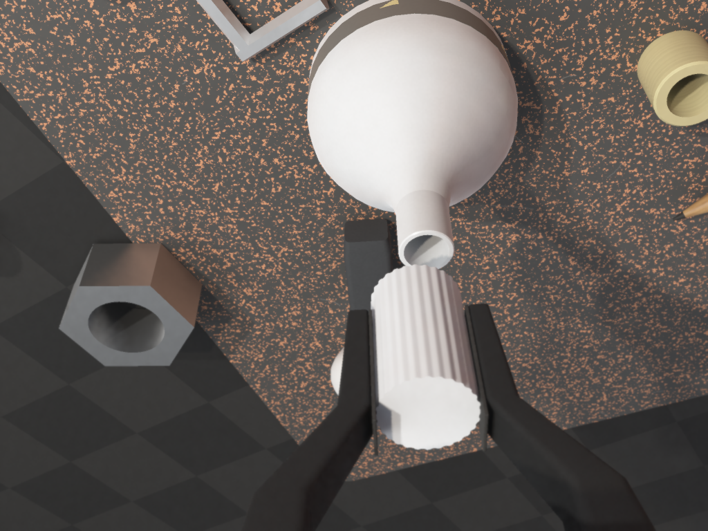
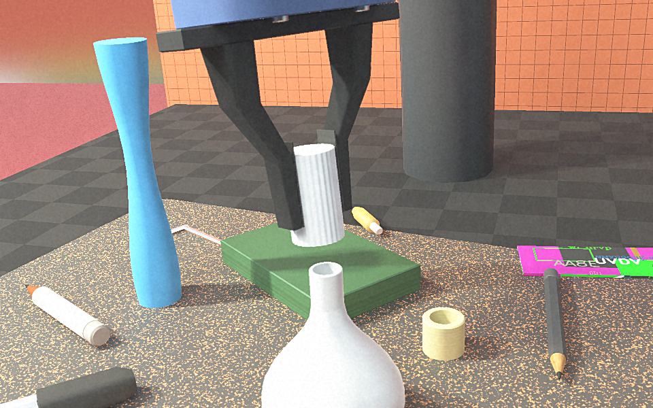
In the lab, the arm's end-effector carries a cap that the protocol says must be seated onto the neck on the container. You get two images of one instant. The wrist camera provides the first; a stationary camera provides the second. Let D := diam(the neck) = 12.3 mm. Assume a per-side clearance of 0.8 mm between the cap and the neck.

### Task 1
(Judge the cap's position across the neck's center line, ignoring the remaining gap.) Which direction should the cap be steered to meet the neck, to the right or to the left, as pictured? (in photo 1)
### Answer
It should be steered to the right.
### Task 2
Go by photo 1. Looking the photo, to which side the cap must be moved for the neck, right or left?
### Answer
Right
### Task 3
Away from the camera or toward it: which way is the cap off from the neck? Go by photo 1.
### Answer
away
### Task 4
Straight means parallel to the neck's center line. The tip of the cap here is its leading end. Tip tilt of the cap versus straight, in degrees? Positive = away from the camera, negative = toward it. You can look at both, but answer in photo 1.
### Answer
+6°
